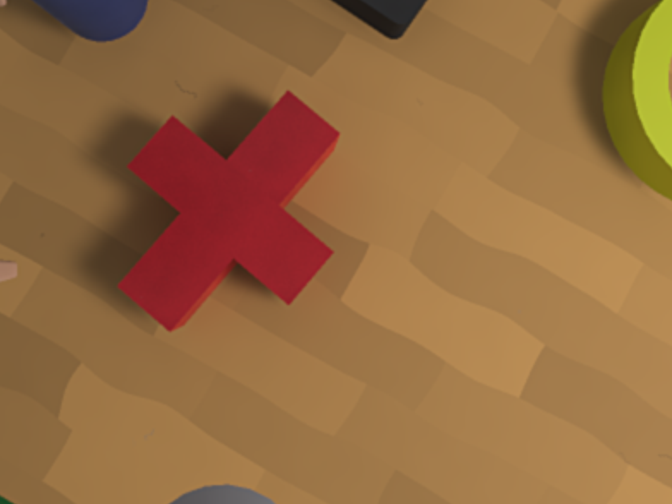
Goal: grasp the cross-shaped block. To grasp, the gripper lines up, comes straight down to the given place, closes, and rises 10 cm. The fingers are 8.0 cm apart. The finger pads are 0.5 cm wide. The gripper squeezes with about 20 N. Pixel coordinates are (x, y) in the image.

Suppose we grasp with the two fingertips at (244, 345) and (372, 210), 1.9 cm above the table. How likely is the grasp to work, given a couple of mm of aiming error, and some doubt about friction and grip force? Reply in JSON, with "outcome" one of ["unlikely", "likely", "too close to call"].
{"outcome": "likely"}
